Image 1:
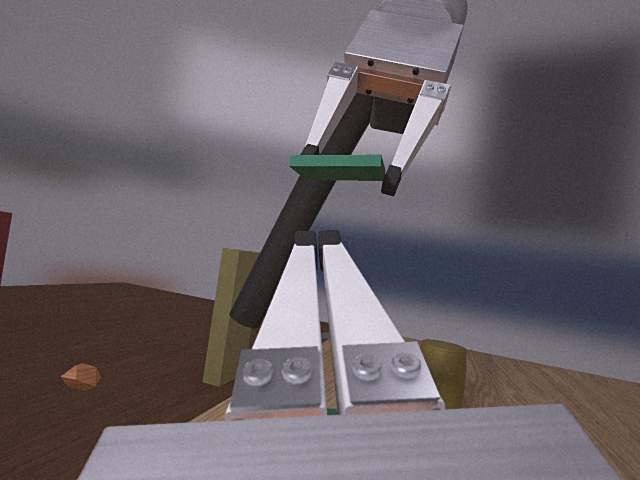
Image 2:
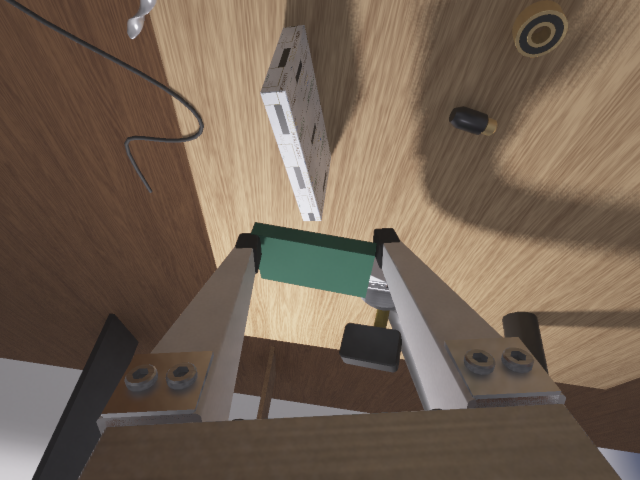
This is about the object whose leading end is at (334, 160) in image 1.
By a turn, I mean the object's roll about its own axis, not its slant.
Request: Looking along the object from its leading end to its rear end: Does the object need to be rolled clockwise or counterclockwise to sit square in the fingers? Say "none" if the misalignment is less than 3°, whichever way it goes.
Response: clockwise
